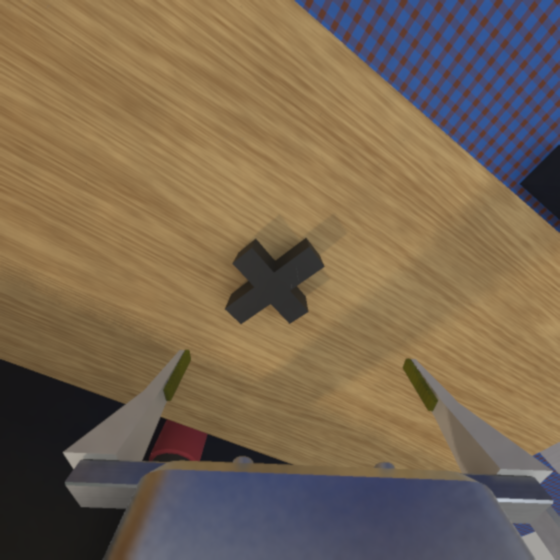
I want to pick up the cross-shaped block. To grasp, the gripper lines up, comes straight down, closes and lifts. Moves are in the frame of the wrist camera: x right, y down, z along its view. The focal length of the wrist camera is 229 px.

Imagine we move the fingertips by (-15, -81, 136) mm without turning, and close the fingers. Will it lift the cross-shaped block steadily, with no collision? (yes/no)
no
